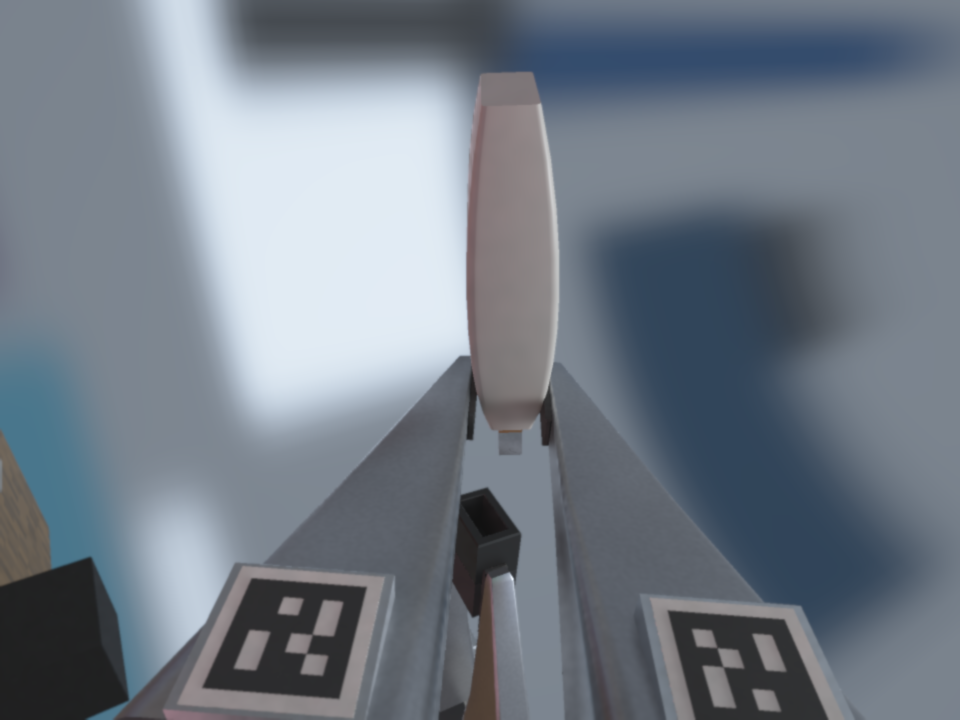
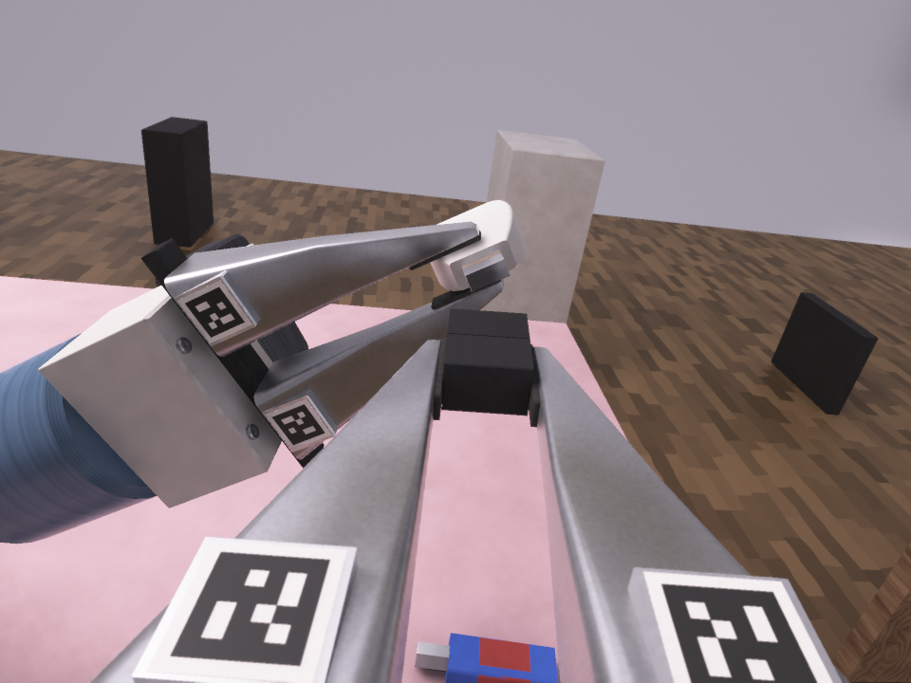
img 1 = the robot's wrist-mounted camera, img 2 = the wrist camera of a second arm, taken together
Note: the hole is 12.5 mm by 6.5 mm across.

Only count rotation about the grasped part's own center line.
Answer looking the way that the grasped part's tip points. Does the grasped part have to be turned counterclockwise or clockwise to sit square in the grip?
clockwise
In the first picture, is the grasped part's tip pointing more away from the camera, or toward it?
away
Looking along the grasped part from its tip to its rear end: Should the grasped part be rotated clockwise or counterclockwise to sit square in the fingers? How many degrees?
3.5 degrees counterclockwise
